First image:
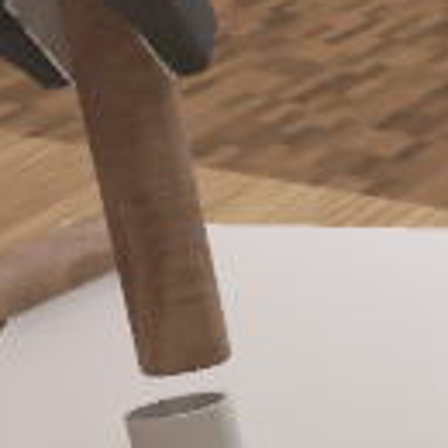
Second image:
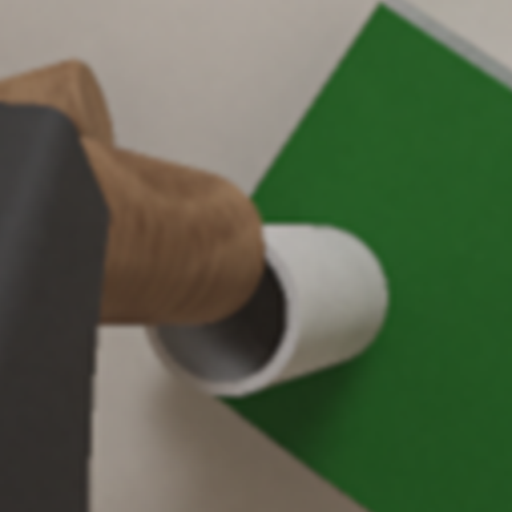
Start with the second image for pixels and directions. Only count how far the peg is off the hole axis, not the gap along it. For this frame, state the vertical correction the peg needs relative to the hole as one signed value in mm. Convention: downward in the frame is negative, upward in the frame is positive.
-7.3 mm
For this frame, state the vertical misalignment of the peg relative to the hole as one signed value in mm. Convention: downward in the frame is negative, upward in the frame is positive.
+7.3 mm
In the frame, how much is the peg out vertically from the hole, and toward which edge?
7.3 mm, toward the top edge
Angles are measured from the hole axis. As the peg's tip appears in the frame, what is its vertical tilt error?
Tip tilted down
